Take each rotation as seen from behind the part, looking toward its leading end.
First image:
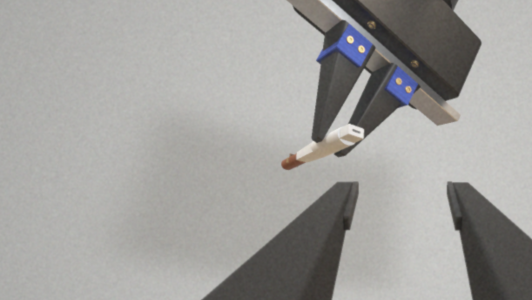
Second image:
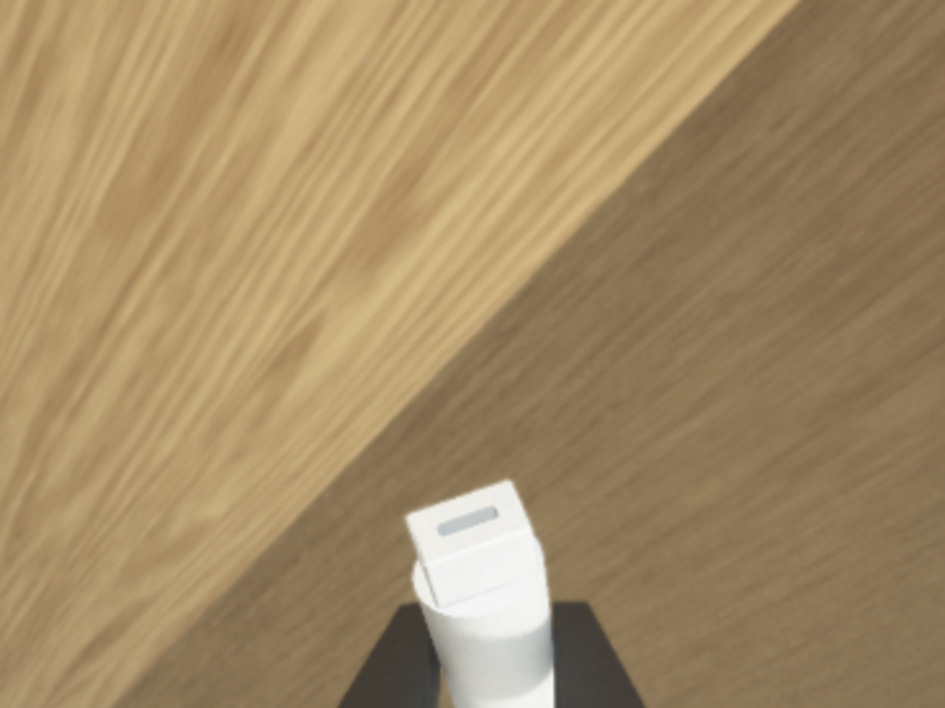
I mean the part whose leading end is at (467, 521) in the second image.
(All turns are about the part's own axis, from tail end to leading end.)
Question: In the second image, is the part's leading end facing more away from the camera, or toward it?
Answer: toward
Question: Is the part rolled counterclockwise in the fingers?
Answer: no
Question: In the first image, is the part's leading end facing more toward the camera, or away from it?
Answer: toward
